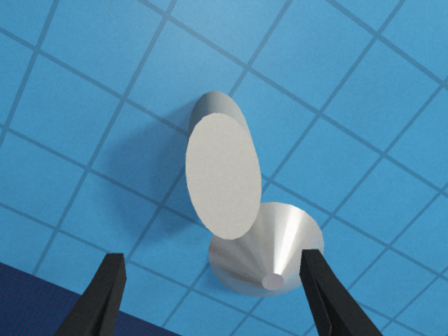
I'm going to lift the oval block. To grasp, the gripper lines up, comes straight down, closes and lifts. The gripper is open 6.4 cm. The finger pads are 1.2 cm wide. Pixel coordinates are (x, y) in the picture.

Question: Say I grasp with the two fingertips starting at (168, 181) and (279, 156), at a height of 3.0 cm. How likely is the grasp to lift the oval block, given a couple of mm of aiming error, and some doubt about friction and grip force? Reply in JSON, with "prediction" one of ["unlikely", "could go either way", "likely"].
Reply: {"prediction": "likely"}
